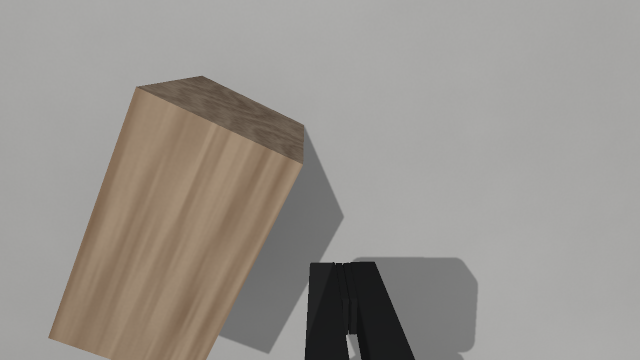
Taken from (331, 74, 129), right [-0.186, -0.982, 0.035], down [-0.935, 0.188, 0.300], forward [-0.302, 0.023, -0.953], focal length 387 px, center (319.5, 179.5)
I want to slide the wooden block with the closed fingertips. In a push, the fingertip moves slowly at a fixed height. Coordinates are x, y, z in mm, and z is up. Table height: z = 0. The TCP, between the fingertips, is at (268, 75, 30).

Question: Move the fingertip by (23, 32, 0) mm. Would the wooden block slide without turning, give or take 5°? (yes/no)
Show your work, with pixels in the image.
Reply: The push goes from (342, 278) to (213, 227).
In the image, it goes mostly left.
The center of mass is at (197, 213). Projected to the push's height, it's at (193, 219).
The push's line passes through the center of mass.
Pushing left, through the center of mass, slides it with almost no turn.
Answer: yes
